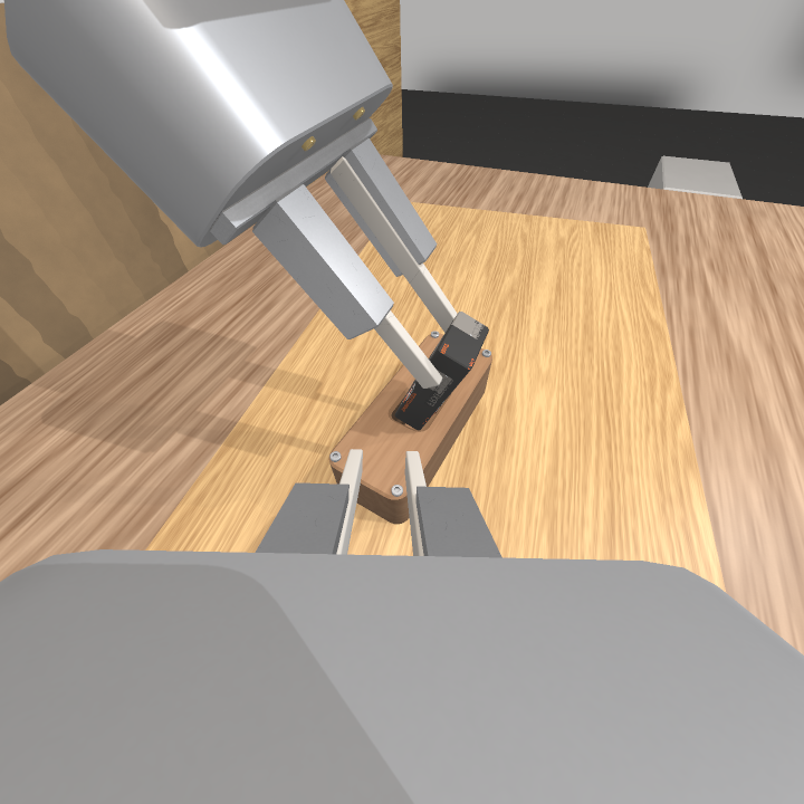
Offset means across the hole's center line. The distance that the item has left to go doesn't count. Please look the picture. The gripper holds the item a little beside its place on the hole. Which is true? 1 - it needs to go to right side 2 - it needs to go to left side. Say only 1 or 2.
1
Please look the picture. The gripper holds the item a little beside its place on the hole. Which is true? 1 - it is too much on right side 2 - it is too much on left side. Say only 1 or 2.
2
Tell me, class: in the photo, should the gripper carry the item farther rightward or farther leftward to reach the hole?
It should carry it farther rightward.
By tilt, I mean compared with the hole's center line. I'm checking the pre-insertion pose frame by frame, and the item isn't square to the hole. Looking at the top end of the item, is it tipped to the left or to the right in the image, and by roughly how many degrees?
To the right, about 20°
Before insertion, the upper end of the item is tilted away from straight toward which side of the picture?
Right
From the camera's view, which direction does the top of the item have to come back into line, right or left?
Left
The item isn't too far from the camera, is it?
No, it isn't.
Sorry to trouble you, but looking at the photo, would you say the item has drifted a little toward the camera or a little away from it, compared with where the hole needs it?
toward
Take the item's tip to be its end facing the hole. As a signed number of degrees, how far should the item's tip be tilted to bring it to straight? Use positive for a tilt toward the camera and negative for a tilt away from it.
+7°
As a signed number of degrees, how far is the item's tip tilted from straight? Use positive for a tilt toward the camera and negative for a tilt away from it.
-7°
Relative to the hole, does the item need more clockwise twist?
Yes.
